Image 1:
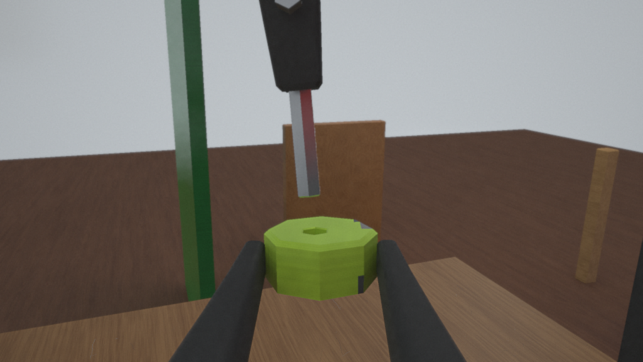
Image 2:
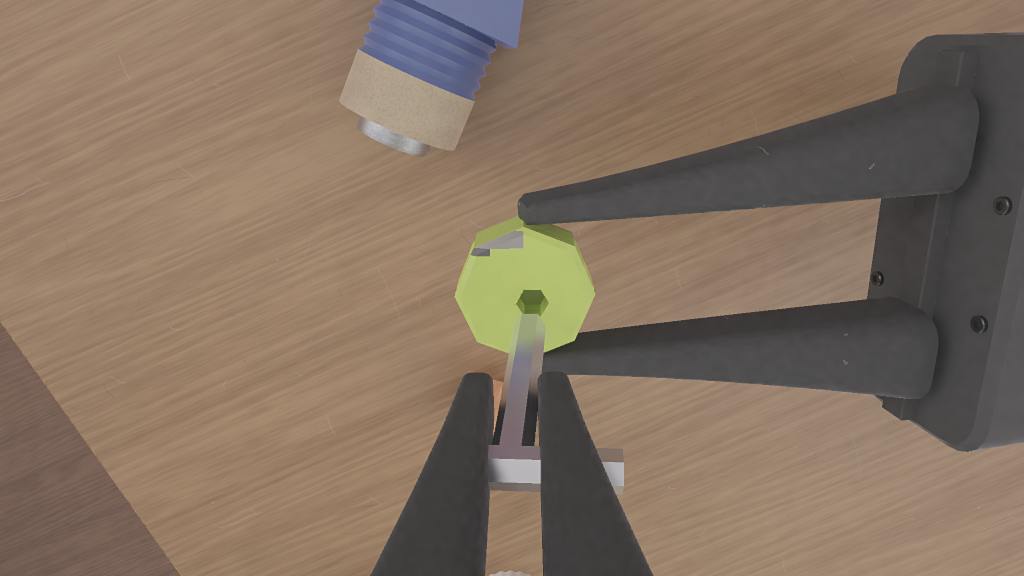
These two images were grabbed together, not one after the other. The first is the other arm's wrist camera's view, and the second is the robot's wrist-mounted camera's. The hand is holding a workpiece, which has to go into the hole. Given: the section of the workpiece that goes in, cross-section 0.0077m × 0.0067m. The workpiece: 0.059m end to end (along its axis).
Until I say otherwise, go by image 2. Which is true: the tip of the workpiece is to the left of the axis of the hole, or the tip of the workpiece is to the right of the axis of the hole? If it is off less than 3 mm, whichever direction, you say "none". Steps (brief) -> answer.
Leading end at [530, 325], hole at [532, 303]
Gap along the axis ≈ 11.0 mm
Pushed straight in, it lands at [529, 309]
Its miss has a component of 2.8 px left
Scale that way ≈ 3.92 px/mm
Offset = 2.8 / 3.92 = 0.7 mm
=> none

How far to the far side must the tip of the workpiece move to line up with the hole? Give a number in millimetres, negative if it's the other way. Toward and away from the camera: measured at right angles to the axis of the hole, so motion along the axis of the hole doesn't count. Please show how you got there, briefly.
Image 2: leading end at [530, 325], hole at [532, 303]
Image 1: leading end at [309, 196], hole at [314, 230]
Let g be the gap along the axis, d the offset away from image 2's camera, and s the offset to the right in image 2
s ≈ -0.7 mm
In image 2 it looks 5.2 mm out along the axis: 0.35 g + 0.94 d + 0.01 s = 5.2
In image 1 it looks 10.8 mm out along the axis: 0.96 g + 0.01 d - 0.27 s = 10.8
Solving: g = 11.0 mm, d = 1.4 mm
=> -1.4

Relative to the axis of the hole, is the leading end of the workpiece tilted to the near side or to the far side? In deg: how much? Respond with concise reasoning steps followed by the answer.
If it were straight, the workpiece would be seen about 22° from end-on
It's seen about 27° from end-on
Its back end leans 27 - 22 = 5° to the far side, so its leading end points to the near side
=> near side, 5°
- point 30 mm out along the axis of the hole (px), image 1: [313, 134]
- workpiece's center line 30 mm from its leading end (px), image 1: [300, 98]
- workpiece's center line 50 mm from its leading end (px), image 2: [512, 449]
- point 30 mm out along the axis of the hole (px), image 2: [533, 352]
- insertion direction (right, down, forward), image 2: [0.02, -0.33, 0.94]
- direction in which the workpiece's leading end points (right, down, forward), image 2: [0.09, -0.40, 0.91]
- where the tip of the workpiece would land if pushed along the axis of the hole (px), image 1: [310, 230]
